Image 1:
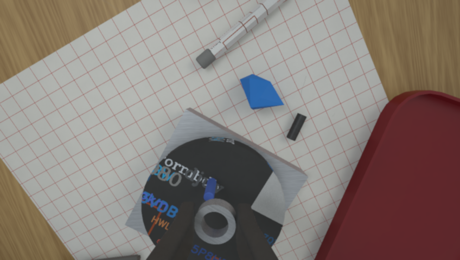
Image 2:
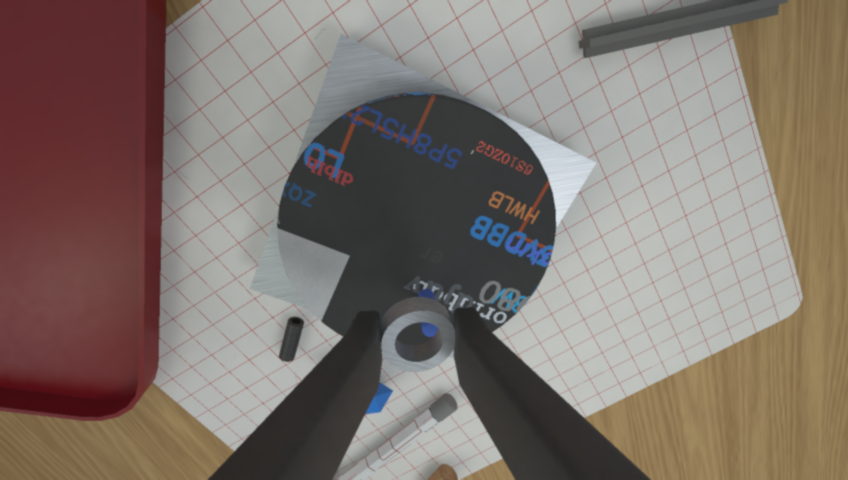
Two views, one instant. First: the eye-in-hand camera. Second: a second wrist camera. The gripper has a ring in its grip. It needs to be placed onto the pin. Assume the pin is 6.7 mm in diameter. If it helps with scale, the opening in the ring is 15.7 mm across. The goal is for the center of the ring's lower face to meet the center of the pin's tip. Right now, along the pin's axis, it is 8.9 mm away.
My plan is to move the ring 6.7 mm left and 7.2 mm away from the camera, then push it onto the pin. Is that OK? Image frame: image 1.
Not yet. That move goes the wrong way. Swing the ring's rear end 5 degrees right, pivoting on its leading end. Move the ring 6.7 mm left and 7.2 mm toward the camera. Then slide it straight on.
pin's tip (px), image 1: (208, 197)
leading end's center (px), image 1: (216, 217)
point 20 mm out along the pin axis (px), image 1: (205, 214)
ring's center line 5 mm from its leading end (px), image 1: (215, 221)
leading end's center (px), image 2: (415, 326)
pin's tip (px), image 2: (431, 329)
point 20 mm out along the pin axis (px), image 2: (436, 366)
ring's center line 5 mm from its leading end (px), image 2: (417, 336)
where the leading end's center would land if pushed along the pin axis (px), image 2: (414, 312)
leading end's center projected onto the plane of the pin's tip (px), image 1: (217, 209)
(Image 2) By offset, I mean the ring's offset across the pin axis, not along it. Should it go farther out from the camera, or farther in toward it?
Farther out from the camera, 8.3 mm.
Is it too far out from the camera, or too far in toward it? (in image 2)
Too far in toward the camera, 8.3 mm.
